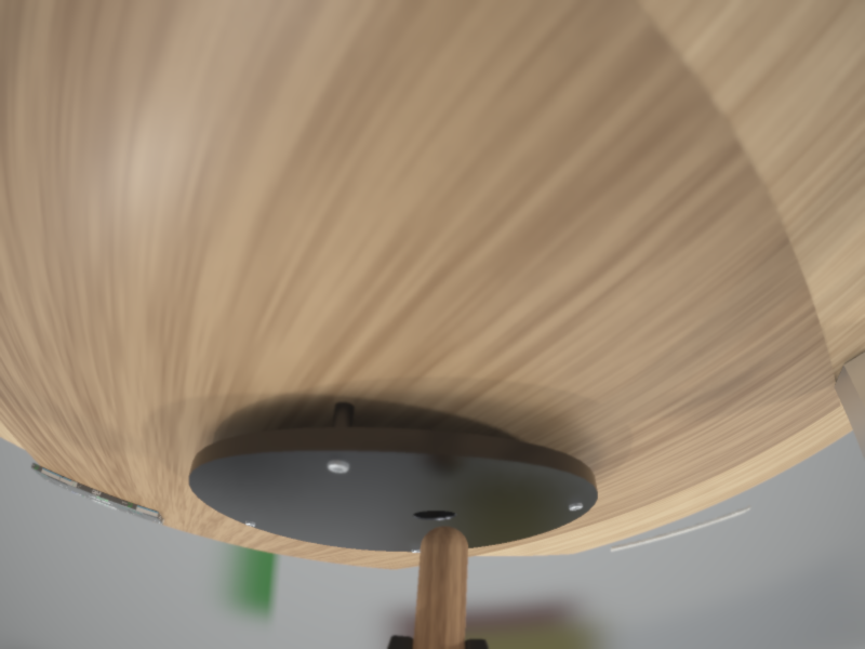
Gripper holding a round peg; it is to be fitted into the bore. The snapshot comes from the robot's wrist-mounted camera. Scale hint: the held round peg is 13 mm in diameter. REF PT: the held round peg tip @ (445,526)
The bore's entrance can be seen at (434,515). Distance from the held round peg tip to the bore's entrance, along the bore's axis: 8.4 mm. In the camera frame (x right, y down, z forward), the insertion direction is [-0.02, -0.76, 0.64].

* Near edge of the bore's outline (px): (433,510)
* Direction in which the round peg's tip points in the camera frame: [0.06, -0.77, 0.64]
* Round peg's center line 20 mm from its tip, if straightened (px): (447,596)
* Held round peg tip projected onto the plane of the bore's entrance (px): (444,498)
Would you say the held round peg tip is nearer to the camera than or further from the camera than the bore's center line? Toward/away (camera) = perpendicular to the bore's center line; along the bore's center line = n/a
Nearer
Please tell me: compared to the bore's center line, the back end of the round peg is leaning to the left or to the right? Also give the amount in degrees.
4.3° left
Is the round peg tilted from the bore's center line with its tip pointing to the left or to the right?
Right
